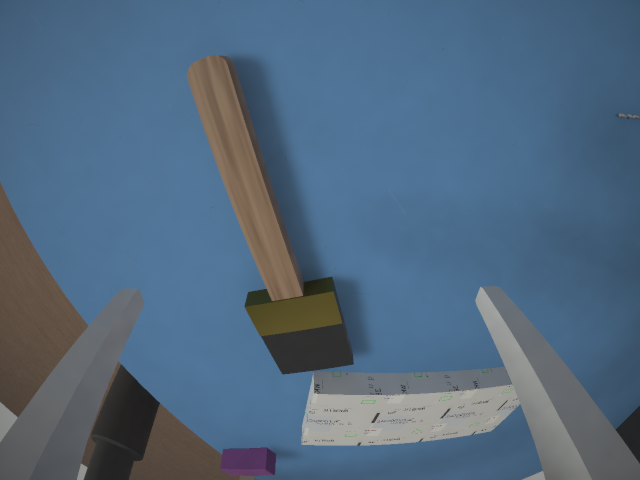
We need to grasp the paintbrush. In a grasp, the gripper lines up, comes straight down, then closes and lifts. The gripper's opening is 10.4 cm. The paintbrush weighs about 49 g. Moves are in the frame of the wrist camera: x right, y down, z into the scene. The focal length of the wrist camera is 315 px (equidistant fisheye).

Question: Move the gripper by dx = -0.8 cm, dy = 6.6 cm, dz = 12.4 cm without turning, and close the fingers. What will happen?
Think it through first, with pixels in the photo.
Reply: Open fingertips: [231, 355] and [377, 355]
Their height above the table: 0.5 cm
Way in: clear.
The fingers overlap it by 0.7 cm from their tips.
Width at the pads: 5.2 cm
Once gripped, the pads press on it about 5° from head-on.
Weight: about 49 g
Center of mass: [285, 286], 7.1 cm horizontally from the middle of where it's gripped
The pads can hold that.
Answer: It's held firmly, and lifts cleanly.
